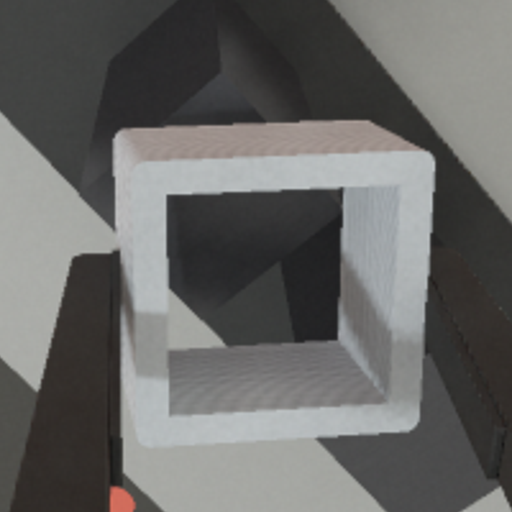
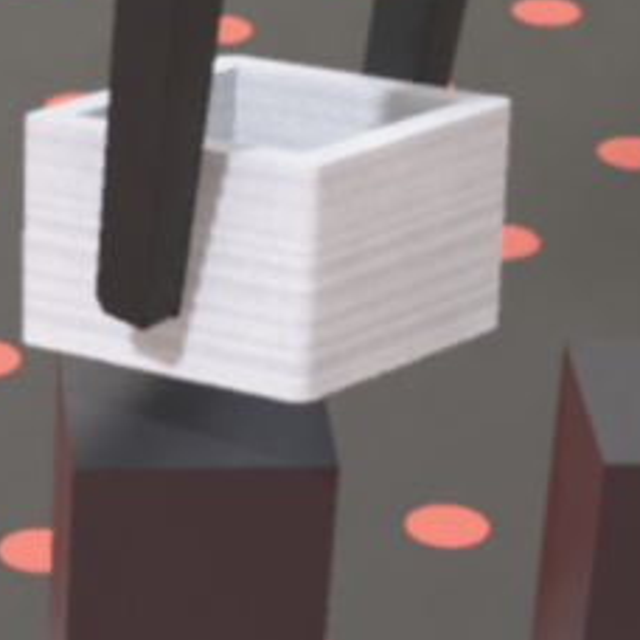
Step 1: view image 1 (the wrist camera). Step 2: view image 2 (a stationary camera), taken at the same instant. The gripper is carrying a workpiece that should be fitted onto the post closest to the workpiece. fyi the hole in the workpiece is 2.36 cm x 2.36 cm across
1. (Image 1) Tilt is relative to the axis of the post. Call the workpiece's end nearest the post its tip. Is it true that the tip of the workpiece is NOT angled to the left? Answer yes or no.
no
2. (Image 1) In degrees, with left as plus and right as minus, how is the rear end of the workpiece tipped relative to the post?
-9°
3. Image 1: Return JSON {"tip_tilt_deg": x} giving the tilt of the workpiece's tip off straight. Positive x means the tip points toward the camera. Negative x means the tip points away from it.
{"tip_tilt_deg": -7}
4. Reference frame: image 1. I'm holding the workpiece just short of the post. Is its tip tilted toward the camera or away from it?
Away from the camera.
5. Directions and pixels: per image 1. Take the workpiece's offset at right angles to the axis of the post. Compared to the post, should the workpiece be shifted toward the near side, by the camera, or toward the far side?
Toward the near side, 4.1 mm.
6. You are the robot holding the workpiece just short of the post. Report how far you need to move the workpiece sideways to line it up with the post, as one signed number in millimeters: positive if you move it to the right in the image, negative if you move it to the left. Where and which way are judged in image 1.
-3.4 mm
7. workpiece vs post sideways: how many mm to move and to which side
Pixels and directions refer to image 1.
3.4 mm, left
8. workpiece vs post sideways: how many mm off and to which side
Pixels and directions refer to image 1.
3.4 mm, right
